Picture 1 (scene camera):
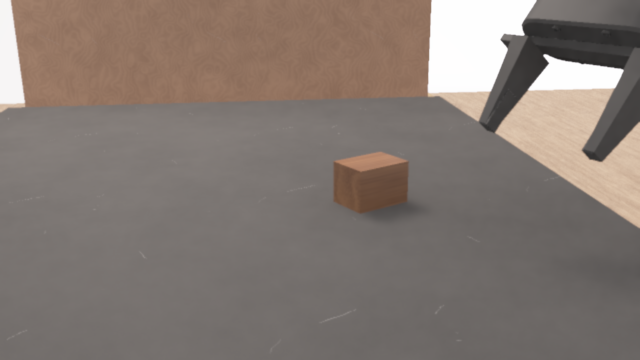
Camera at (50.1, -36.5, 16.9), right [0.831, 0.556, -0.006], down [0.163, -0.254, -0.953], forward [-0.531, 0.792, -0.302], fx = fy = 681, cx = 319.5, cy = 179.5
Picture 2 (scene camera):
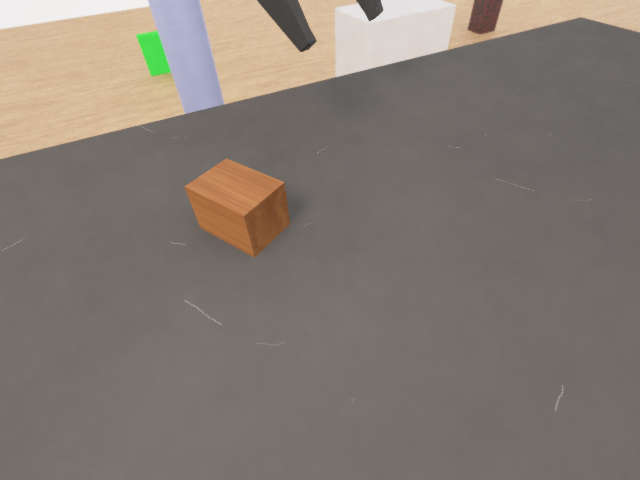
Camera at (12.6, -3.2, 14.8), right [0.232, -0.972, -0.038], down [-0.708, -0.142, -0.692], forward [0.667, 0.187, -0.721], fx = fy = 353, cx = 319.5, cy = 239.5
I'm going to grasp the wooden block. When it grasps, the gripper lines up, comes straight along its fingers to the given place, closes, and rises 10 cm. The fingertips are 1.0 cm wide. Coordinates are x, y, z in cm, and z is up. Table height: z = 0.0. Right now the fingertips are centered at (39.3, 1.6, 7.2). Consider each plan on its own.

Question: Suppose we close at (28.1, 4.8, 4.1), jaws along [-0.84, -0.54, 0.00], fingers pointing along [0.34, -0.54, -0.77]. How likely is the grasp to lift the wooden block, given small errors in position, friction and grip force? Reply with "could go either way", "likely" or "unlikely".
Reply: unlikely

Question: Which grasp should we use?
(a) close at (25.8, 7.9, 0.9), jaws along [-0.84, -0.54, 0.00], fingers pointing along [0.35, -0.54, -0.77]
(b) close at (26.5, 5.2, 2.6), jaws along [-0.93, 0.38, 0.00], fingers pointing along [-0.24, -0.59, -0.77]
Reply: (b)

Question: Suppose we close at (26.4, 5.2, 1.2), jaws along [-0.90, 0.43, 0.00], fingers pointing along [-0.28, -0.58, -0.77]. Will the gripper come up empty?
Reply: No.

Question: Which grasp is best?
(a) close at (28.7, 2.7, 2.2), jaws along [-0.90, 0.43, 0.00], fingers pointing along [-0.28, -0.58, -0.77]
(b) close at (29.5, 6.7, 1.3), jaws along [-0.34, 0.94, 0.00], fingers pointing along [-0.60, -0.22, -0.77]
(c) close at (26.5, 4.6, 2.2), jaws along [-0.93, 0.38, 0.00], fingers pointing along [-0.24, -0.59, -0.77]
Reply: (c)

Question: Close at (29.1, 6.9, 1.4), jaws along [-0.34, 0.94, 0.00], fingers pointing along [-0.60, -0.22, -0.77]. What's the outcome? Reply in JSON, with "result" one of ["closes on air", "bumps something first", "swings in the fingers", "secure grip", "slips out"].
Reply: {"result": "slips out"}

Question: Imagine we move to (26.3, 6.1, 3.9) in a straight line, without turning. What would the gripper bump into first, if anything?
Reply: Nothing

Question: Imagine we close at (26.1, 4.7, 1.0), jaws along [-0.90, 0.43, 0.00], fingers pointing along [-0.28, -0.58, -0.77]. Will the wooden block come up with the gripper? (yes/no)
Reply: yes

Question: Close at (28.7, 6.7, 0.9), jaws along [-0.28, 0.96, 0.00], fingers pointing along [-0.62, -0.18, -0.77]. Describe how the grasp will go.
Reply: A finger catches its edge, and pushes it aside.

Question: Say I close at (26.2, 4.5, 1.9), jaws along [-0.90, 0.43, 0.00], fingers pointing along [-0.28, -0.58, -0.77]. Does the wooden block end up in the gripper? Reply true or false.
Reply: true

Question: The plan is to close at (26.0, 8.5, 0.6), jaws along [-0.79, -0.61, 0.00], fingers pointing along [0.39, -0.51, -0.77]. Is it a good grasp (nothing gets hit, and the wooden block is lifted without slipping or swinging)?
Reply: No

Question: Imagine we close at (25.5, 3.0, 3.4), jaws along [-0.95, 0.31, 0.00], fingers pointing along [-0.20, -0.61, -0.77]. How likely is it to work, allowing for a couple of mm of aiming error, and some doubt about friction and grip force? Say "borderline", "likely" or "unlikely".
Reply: borderline

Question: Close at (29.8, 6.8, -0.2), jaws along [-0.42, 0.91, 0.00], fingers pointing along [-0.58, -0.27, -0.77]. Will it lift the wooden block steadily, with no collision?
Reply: No
